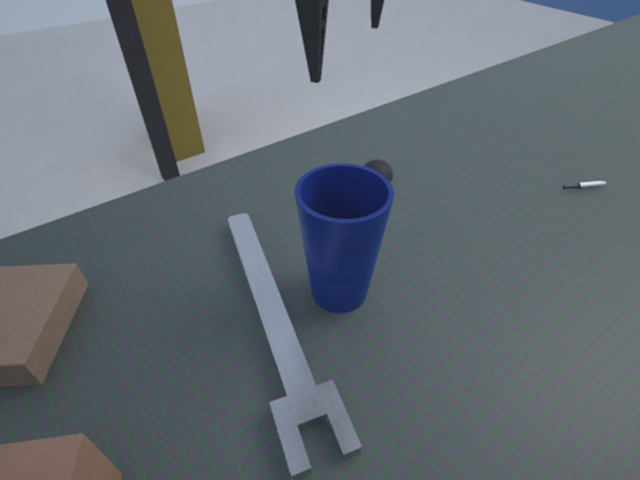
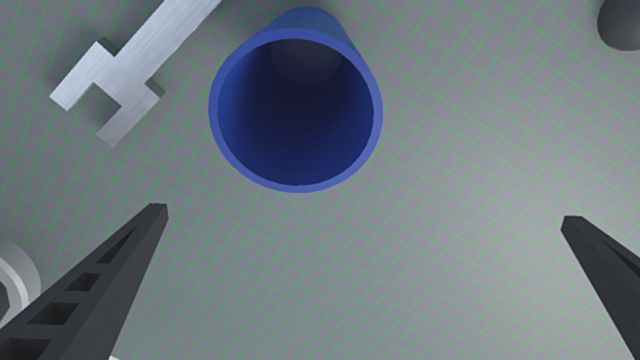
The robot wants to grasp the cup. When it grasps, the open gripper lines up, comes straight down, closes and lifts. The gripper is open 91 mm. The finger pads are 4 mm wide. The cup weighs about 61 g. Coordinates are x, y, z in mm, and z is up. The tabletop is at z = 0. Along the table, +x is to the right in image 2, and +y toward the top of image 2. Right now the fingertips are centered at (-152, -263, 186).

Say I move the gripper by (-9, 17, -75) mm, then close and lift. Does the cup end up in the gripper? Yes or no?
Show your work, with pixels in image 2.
Open fingertips: (195, 52) and (458, 59)
Their height above the table: 111 mm
Way in: clear.
Between the pads: nothing. They close 7 mm short of it.
Answer: No

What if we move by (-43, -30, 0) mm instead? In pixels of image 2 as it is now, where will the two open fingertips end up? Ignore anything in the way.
(18, 307) and (367, 318)

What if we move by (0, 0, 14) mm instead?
(148, 244) and (589, 258)

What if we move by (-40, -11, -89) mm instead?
(135, 114) and (364, 121)

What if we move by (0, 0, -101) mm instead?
(237, 79) and (462, 85)

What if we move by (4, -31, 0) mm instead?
(201, 312) and (551, 323)

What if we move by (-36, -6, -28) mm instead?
(73, 177) and (391, 186)

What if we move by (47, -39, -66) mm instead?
(353, 208) and (593, 215)

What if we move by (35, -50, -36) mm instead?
(322, 281) and (590, 289)
